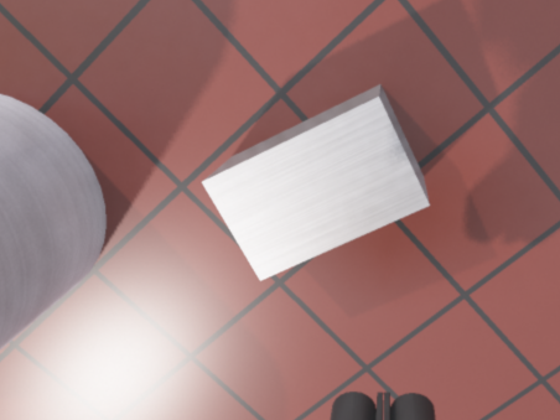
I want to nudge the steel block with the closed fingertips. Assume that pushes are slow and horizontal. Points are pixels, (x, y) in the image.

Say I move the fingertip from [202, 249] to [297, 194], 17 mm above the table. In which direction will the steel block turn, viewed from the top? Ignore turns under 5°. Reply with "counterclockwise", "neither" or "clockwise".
neither
